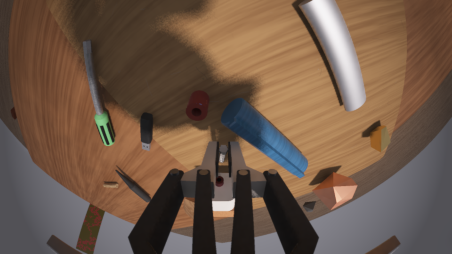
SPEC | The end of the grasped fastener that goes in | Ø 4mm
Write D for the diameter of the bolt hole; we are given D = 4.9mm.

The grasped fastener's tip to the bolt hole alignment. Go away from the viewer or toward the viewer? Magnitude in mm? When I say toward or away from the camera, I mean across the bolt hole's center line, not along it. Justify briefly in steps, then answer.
Leading end at [221, 160], bolt hole at [219, 179]
Gap along the axis ≈ 29.9 mm
Pushed straight in, it lands at [221, 178]
Its miss has a component of 1.3 px away from the viewer
Scale that way ≈ 0.84 px/mm
Offset = 1.3 / 0.84 = 1.5 mm
=> 1.5 mm toward

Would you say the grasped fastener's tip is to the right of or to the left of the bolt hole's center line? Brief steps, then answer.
Leading end at [221, 160], bolt hole at [219, 179]
Gap along the axis ≈ 29.9 mm
Pushed straight in, it lands at [221, 178]
Its miss has a component of 2.9 px to the right
Scale that way ≈ 1.0 px/mm
Offset = 2.9 / 1.0 = 2.9 mm
=> right

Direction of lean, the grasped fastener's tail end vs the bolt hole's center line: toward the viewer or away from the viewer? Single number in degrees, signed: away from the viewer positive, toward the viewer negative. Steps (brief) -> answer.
Leading end at [221, 160]
20 mm back along its center line: [223, 152]
If it were straight, that would be at [221, 144]
The difference has a component of 6.6 px toward the viewer
At about 0.97 px/mm, that's 6.6 / 0.97 = 6.8 mm
Its tail end leans asin(6.8 / 20) = 20° that way, so its leading end points away from the viewer
=> -20

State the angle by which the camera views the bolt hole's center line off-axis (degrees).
31

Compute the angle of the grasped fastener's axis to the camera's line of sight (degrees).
18

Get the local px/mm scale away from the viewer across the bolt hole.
0.8

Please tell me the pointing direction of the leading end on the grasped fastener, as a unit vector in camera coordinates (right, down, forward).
[-0.08, 0.50, 0.86]
